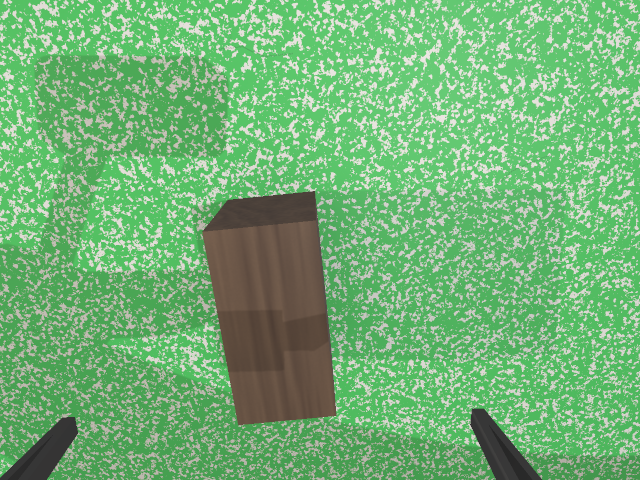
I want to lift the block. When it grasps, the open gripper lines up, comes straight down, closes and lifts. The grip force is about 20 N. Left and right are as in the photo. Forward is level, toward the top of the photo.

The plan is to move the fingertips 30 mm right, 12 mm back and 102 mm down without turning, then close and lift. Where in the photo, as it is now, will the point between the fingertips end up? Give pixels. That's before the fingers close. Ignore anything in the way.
(357, 290)

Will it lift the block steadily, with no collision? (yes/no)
no
